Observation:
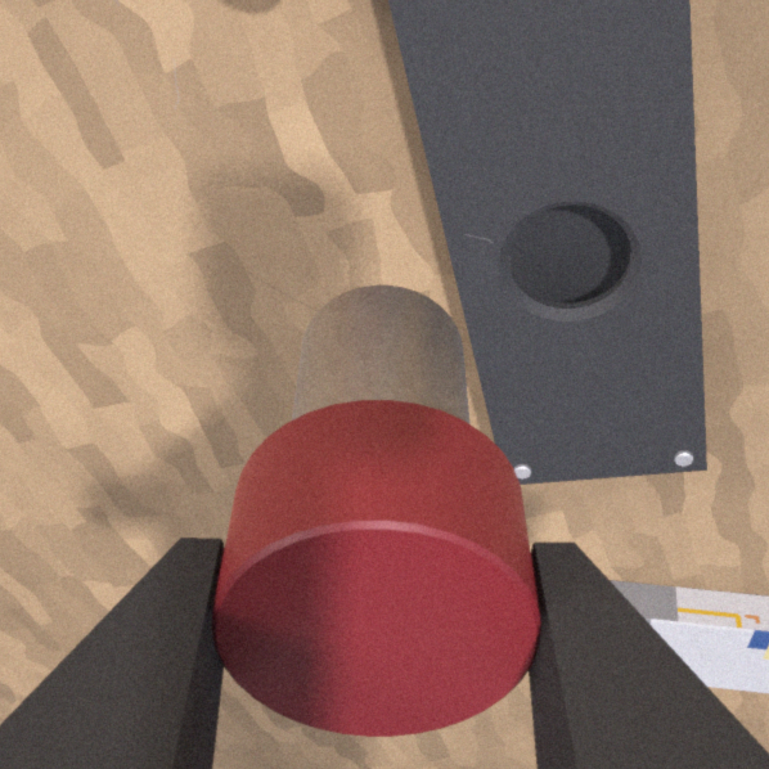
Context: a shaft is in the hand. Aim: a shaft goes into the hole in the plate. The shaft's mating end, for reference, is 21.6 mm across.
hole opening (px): [569, 264]
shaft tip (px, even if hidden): [382, 348]
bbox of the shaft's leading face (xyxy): [317, 291, 447, 400]
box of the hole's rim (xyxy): [508, 210, 631, 314]
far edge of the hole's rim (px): [561, 313]
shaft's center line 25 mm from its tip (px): [379, 468]
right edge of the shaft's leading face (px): [447, 349]
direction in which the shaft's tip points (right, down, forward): [0.01, -0.66, 0.75]
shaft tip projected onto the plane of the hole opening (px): [440, 89]
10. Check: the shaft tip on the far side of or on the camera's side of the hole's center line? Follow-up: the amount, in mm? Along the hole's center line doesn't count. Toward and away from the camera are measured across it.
36.2 mm to the camera's side
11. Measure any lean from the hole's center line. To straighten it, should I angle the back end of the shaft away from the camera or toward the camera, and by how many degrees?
Away from the camera, 5 degrees
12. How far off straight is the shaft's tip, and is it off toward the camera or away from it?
5°, away from the camera
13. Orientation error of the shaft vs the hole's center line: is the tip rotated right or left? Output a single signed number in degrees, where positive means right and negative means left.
-7
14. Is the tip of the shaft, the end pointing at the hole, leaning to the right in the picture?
No
